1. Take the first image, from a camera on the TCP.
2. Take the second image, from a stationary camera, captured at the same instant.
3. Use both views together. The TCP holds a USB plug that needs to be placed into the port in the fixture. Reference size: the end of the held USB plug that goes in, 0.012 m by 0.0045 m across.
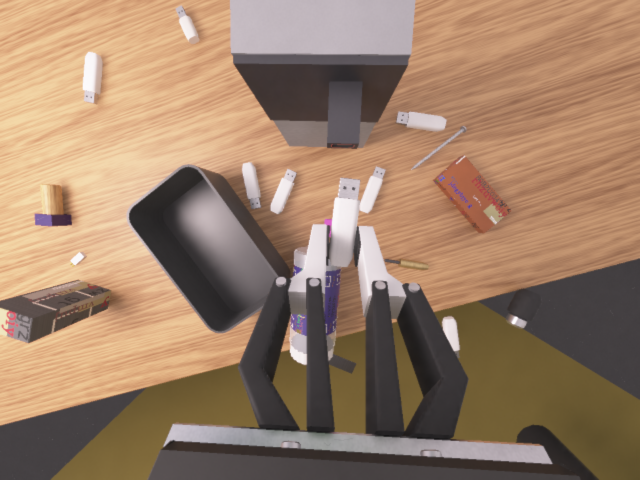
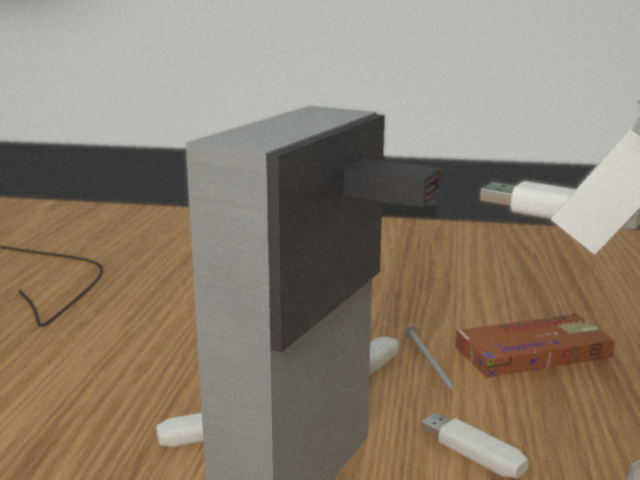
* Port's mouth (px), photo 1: (342, 146)
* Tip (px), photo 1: (350, 179)
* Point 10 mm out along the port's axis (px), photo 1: (341, 163)
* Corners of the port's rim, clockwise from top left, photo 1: (332, 144), (353, 145), (352, 147), (332, 146)
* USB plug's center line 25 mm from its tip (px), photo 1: (344, 220)
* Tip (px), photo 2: (485, 190)
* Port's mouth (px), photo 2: (432, 187)
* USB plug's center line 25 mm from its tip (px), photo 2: (553, 202)
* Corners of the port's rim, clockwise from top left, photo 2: (426, 184), (438, 177), (437, 189), (426, 197)
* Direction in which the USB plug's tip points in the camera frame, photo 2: [-0.84, -0.20, 0.50]
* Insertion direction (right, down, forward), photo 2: [-0.88, -0.16, 0.45]
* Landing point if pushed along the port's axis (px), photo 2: (437, 184)
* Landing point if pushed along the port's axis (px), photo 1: (351, 146)

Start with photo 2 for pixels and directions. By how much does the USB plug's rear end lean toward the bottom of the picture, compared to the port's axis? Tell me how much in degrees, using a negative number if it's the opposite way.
+2.0

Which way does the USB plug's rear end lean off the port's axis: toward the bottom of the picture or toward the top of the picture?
Down

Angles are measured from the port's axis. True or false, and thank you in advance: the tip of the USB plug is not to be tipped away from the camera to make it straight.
True

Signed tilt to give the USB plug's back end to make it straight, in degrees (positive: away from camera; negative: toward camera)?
+4.0°

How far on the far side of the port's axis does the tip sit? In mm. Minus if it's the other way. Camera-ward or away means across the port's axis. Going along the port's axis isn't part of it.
+5.3

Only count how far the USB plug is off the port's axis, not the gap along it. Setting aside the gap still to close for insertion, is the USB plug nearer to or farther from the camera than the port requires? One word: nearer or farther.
farther

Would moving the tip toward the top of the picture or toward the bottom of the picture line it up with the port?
Down
